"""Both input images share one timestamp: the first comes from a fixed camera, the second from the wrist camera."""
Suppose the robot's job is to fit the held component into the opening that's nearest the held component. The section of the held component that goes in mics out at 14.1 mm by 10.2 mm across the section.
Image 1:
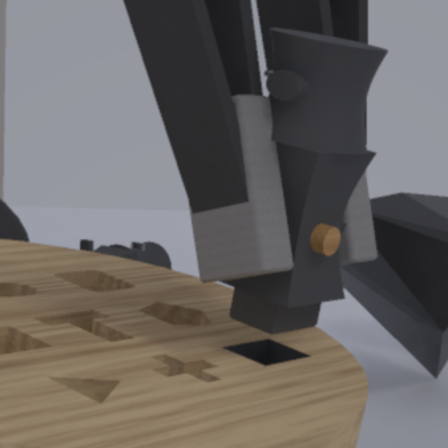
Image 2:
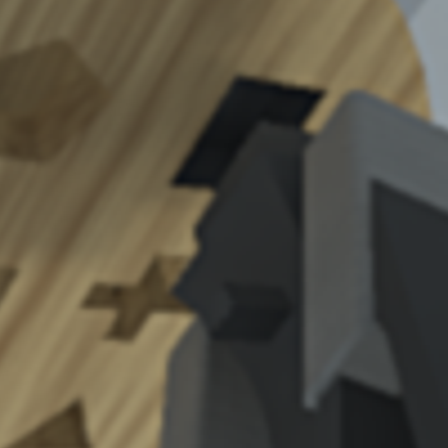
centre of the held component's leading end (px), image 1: (273, 322)
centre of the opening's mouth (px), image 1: (267, 351)
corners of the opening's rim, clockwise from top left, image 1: (220, 347), (268, 338), (312, 356), (265, 366)
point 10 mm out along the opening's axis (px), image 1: (277, 301)
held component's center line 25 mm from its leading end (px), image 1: (299, 190)
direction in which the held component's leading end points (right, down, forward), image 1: [-0.18, 0.92, 0.34]
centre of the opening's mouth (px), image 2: (247, 138)
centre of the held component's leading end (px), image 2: (268, 181)
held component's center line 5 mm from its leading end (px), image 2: (287, 220)
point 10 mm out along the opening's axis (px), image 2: (284, 213)
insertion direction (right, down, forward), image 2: [-0.36, -0.74, 0.57]
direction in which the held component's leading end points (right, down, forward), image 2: [-0.36, -0.74, 0.57]
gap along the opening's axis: 5.8 mm
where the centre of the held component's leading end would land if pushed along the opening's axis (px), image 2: (247, 138)
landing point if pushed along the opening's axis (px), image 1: (267, 351)
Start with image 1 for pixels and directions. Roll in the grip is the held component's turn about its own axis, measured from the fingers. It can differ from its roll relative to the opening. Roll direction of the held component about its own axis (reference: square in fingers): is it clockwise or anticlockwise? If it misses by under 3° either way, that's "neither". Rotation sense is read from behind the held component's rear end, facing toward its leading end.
neither
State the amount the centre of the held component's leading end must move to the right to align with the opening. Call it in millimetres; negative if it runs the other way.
0.0
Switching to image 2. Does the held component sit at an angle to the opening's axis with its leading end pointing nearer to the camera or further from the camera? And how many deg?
0°
